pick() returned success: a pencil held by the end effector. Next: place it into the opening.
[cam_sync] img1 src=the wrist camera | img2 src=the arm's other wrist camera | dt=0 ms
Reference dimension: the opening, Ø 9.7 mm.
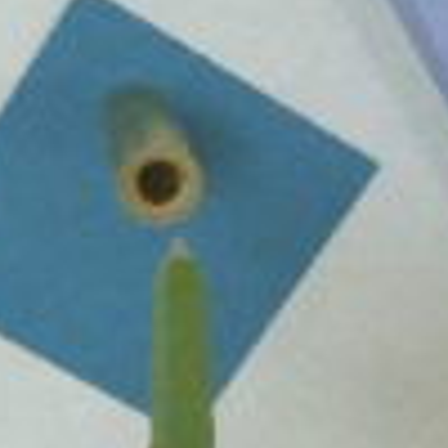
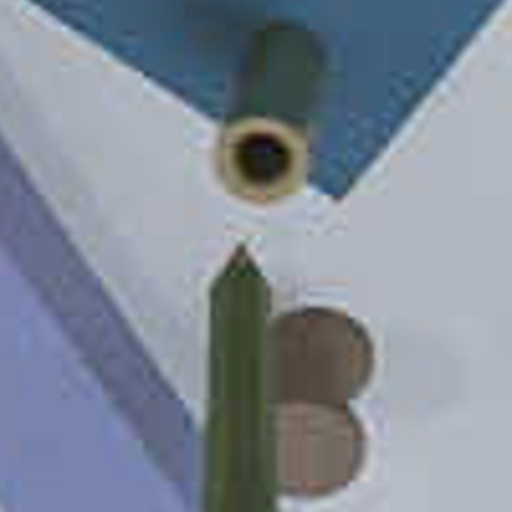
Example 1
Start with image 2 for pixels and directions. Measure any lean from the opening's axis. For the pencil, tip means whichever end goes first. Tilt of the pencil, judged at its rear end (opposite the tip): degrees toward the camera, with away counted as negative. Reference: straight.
5°
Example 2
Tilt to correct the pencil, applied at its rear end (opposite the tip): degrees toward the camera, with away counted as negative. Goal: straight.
-5°
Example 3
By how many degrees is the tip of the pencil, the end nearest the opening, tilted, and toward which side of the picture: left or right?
6° to the left
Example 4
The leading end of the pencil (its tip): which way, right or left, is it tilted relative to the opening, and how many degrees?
Left, 6°
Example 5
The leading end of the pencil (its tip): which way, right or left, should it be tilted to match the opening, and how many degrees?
Right, 6°
